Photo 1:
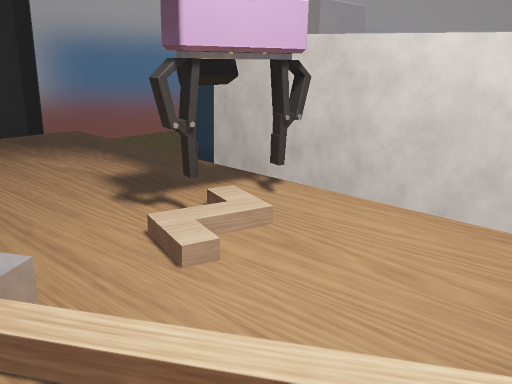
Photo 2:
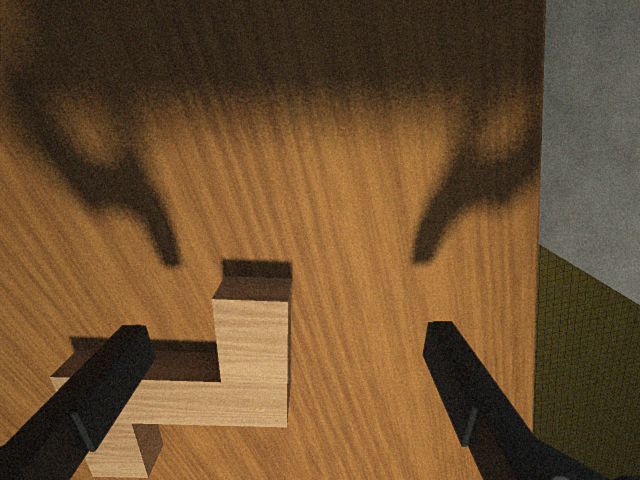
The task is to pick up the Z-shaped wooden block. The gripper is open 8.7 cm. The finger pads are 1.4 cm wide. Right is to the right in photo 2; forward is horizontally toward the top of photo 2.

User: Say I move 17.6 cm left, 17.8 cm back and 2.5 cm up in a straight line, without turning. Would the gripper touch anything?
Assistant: No
